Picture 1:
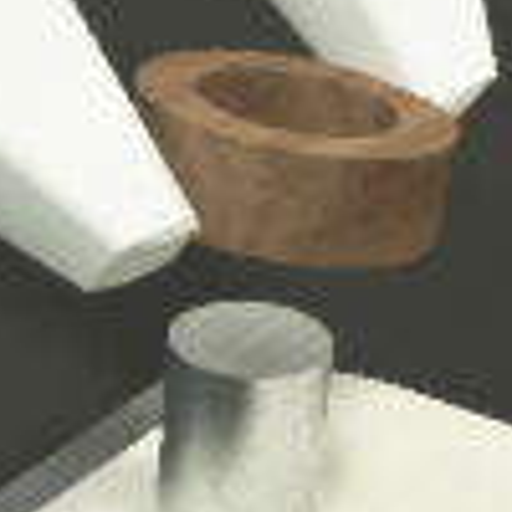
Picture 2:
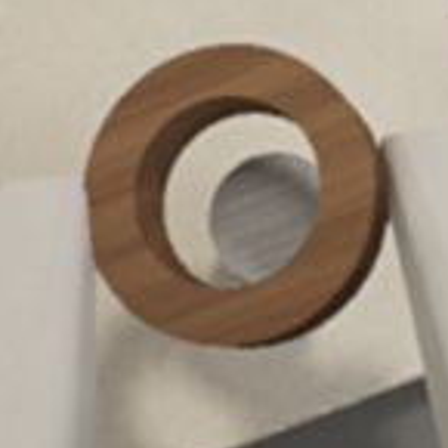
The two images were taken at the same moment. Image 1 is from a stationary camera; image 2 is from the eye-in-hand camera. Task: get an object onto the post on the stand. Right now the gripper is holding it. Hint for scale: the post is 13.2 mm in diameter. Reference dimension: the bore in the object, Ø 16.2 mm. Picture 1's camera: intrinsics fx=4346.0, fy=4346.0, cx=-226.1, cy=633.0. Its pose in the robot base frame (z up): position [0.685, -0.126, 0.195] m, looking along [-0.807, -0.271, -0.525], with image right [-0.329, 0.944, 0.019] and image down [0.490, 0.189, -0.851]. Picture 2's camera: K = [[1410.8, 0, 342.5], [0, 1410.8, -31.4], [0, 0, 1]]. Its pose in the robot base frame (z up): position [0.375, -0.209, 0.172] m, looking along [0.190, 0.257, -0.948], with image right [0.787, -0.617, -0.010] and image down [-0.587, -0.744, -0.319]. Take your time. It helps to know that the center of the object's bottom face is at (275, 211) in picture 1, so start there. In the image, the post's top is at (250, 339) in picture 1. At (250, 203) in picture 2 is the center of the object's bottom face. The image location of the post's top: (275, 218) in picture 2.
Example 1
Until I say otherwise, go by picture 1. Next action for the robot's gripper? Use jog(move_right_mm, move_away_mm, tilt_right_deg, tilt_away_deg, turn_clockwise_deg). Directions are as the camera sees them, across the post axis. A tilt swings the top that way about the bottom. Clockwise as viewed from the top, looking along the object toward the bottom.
jog(-1.1, -1.3, -6, -8, 0)
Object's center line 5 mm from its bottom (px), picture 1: (287, 151)
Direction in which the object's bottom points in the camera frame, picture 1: [-0.14, 0.90, 0.41]
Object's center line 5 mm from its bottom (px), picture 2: (237, 196)
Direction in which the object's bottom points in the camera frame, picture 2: [0.17, 0.28, 0.94]
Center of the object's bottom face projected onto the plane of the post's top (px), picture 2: (258, 220)
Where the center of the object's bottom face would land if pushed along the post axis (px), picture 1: (264, 333)

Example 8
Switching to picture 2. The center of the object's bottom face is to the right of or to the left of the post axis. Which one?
Left

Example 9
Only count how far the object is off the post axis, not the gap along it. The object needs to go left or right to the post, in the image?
Right

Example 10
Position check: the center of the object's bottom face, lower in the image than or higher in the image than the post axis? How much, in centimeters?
0.0 cm
